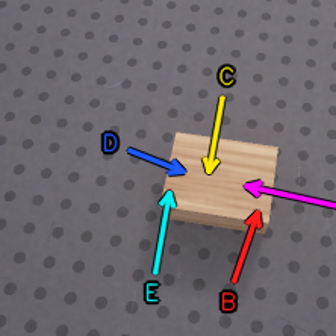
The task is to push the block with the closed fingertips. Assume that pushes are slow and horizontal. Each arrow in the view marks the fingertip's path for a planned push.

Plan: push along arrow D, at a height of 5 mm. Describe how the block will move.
It slides along with almost no turn.

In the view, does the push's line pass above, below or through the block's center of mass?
Through it

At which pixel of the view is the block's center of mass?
(220, 183)

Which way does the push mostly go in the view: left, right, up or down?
right
